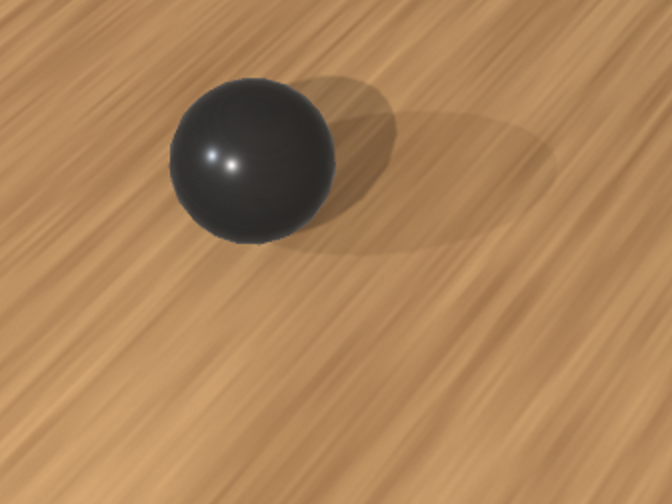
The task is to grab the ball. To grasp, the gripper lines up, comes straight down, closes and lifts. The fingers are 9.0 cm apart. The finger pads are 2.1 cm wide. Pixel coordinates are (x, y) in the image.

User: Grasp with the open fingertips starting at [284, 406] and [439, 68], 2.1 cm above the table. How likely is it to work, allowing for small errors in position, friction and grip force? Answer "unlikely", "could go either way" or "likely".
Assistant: unlikely
